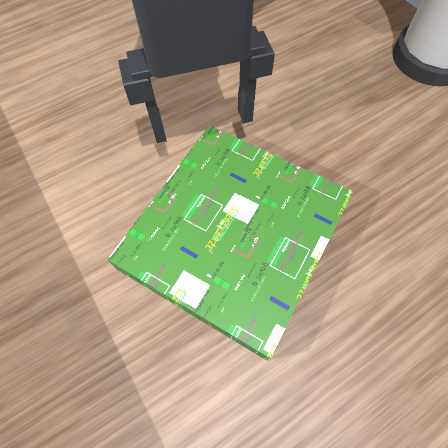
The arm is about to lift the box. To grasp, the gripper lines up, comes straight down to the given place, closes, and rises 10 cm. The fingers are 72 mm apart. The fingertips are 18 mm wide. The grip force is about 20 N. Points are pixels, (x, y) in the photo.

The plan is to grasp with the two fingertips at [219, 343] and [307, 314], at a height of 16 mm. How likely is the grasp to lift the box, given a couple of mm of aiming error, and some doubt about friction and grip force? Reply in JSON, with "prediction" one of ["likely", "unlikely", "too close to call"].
{"prediction": "unlikely"}
